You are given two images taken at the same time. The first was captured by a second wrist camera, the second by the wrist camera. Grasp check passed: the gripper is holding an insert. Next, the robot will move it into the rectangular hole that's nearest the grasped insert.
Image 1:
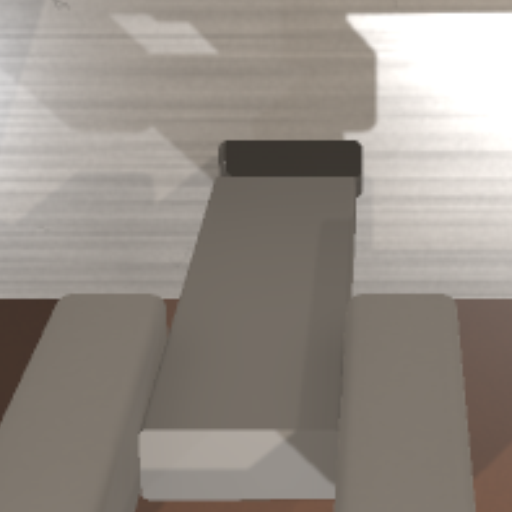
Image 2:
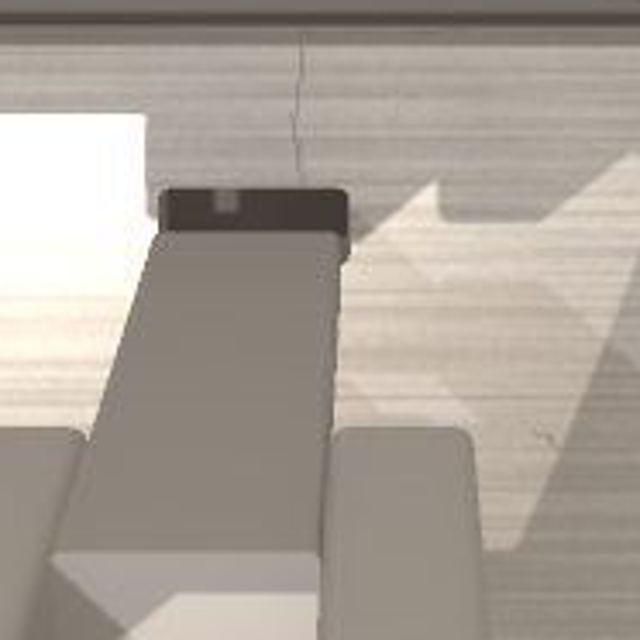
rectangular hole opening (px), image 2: (254, 227)
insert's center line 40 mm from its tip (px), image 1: (249, 414)
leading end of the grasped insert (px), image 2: (247, 267)
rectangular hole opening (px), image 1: (291, 169)
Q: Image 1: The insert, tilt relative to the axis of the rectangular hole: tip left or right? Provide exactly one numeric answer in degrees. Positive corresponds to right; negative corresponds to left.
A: 0
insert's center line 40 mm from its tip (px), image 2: (198, 534)
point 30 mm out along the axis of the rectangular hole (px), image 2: (224, 391)
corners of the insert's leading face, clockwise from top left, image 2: (152, 232), (340, 233), (340, 301), (154, 301)
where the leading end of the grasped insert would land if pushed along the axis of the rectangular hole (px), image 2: (254, 226)
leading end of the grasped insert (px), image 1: (285, 201)
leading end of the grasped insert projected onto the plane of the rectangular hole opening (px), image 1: (291, 169)
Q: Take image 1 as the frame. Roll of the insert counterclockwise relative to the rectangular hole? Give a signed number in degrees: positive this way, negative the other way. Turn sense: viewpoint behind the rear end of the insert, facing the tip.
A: 0
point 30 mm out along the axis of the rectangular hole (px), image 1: (268, 298)
